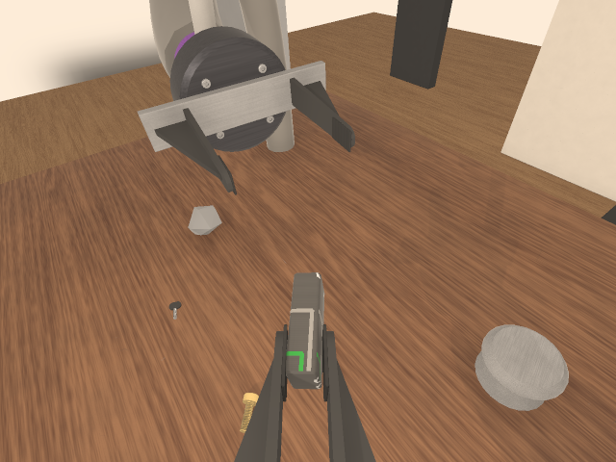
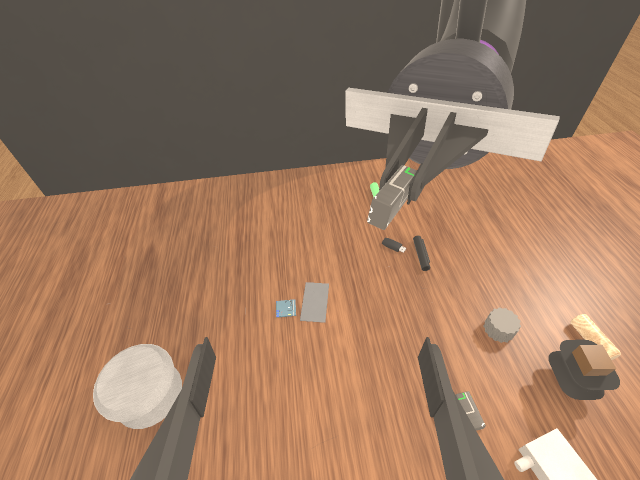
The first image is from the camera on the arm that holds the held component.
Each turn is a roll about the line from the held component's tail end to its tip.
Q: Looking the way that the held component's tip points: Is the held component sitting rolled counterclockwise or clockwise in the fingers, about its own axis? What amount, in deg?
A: 8.2° counterclockwise
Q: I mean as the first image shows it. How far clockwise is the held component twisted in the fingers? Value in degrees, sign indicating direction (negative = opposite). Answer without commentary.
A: -8.2
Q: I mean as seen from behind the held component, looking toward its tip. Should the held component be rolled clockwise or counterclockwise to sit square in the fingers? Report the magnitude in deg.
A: 8.2° clockwise
